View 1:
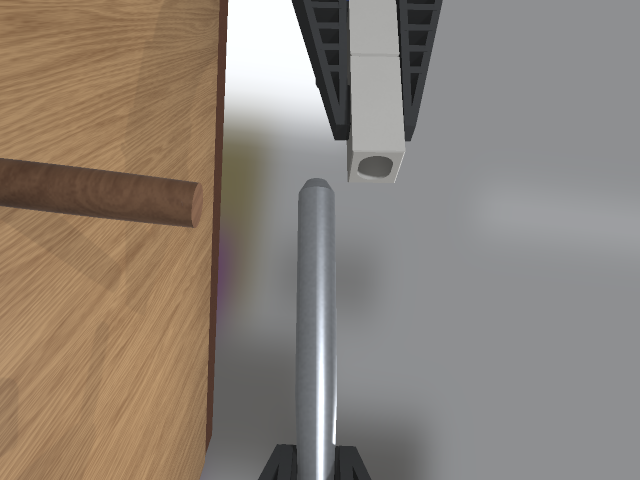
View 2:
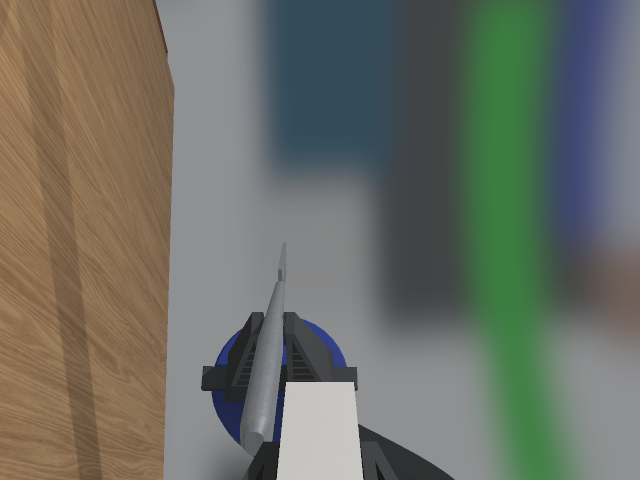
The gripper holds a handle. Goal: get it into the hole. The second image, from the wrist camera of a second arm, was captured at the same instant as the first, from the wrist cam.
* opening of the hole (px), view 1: (374, 168)
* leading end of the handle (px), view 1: (316, 185)
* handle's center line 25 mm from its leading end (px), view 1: (316, 273)
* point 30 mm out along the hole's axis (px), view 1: (378, 255)
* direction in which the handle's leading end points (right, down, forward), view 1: [0.00, -0.93, 0.36]
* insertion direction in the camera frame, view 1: [0.00, -0.93, 0.36]
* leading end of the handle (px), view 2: (254, 444)
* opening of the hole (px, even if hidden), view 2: (320, 417)
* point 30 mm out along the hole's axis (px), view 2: (320, 352)
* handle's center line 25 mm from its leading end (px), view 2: (262, 393)
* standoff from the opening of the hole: 18.9 mm
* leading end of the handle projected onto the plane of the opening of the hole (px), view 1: (316, 125)
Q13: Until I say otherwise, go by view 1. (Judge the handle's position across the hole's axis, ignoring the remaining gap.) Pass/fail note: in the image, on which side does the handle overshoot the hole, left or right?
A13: Left
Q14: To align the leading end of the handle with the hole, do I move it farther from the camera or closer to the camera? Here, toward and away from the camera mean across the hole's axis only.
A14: farther
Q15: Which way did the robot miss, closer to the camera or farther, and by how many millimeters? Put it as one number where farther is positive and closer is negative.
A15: -26.1 mm
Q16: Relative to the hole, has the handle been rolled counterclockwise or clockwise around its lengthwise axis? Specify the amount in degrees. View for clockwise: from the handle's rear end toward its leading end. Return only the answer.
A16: 1 deg counterclockwise
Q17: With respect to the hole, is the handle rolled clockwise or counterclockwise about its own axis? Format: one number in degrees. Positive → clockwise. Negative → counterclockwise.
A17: -1
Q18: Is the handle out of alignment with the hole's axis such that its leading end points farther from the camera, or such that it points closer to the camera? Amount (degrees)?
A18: 0 deg
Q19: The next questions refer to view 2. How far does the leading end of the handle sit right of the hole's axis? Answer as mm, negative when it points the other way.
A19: -17.0
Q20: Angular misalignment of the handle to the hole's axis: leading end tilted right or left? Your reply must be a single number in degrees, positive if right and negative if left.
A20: 0
